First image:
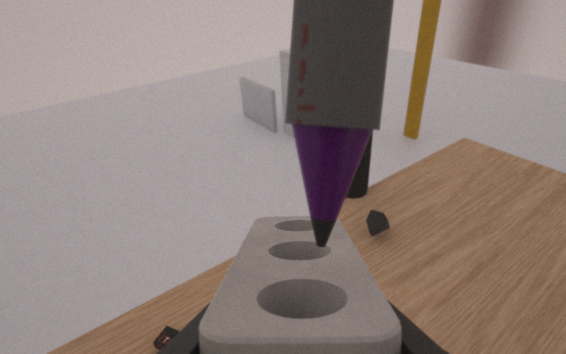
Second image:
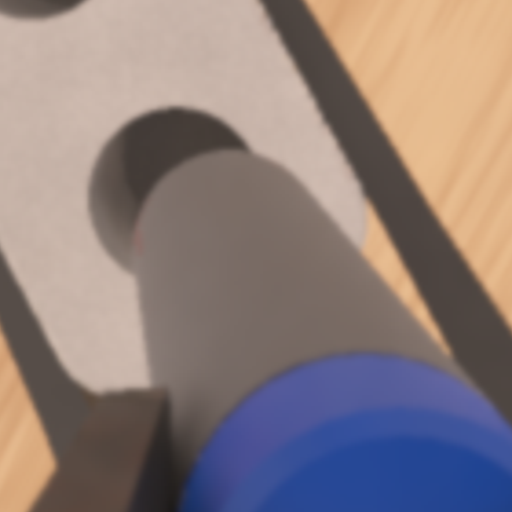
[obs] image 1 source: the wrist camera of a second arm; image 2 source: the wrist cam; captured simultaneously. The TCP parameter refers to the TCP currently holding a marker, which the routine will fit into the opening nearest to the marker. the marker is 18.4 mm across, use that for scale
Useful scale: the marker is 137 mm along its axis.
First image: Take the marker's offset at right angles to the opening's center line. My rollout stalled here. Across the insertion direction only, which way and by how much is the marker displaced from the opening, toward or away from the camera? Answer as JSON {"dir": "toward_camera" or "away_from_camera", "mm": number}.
{"dir": "toward_camera", "mm": 2.7}
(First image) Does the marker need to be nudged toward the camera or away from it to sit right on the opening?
Away from it
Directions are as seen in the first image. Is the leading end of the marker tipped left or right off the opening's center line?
left
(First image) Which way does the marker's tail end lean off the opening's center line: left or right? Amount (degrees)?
6° right
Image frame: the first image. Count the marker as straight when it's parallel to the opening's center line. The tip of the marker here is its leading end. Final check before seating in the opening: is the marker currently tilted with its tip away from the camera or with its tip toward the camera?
It is tilted with its tip 3° away from the camera.
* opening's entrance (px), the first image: (301, 296)
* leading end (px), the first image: (320, 245)
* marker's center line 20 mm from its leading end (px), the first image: (329, 149)
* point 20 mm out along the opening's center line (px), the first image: (299, 205)
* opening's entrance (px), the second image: (175, 196)
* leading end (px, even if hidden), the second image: (214, 215)
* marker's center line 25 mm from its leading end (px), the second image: (230, 250)
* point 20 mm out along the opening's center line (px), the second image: (161, 220)
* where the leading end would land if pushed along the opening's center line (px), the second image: (220, 200)
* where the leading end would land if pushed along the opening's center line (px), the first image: (321, 301)
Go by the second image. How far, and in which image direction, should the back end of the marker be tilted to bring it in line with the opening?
6° to the left
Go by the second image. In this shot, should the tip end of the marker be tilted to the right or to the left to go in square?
It should be tilted to the right.
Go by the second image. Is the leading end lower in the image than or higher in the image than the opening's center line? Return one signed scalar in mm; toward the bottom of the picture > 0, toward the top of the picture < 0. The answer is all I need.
0.5
